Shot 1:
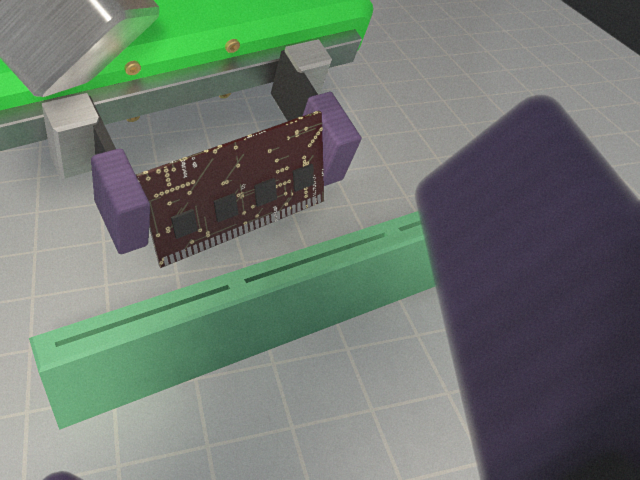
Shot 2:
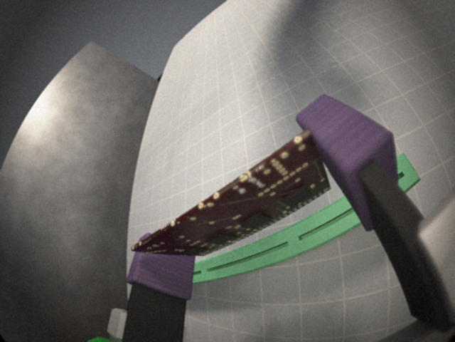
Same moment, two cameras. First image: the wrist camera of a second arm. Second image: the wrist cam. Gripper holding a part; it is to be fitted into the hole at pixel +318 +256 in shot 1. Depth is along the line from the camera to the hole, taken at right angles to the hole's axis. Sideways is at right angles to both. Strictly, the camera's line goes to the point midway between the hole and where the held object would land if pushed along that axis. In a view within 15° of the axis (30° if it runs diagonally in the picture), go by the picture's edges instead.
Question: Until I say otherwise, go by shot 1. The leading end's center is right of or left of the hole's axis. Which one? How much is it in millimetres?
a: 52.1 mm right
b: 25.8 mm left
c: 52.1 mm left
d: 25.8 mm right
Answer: b

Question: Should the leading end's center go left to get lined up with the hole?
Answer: No

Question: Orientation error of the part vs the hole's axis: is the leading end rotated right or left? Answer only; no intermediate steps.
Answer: Right

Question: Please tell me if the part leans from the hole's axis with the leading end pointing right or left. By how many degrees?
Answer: Right, 3 degrees

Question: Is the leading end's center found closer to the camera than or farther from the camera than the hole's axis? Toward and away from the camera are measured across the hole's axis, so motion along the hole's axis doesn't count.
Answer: Closer

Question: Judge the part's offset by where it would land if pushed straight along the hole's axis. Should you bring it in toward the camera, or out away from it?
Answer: Out away from it

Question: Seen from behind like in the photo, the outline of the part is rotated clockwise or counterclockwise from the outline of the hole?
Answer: counterclockwise

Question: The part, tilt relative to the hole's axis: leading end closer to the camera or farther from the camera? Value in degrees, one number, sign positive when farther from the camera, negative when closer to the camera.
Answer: 2

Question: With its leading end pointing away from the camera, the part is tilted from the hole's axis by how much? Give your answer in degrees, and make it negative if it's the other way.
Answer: 2

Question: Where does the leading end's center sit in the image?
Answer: [245, 232]

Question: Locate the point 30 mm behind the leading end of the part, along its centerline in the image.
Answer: [235, 157]

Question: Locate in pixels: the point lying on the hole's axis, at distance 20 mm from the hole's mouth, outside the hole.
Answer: [320, 215]

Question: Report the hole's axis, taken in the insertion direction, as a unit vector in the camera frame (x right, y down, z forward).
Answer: [-0.03, 0.77, 0.64]

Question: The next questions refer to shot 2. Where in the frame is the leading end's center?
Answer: [259, 229]

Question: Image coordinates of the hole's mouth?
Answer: [241, 260]

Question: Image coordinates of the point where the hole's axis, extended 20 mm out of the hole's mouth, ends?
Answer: [218, 263]

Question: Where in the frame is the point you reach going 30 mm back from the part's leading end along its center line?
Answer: [204, 218]

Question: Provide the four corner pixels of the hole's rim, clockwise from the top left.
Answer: [206, 268], [286, 241], [288, 245], [207, 272]

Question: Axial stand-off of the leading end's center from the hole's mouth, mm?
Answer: 28.4 mm

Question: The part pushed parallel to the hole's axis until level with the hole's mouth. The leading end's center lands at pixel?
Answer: [286, 230]

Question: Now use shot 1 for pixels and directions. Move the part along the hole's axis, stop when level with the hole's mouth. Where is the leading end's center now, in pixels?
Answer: [248, 294]

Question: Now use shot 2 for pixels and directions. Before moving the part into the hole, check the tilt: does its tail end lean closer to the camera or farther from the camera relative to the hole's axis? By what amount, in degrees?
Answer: Closer, 4 degrees

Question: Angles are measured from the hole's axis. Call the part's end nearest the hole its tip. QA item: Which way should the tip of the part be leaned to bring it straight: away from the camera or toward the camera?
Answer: The tip should be leaned 4° toward the camera.

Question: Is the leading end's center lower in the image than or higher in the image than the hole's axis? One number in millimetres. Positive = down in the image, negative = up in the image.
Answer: -14.3

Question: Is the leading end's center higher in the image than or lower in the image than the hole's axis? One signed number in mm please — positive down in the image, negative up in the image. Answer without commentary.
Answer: -14.3
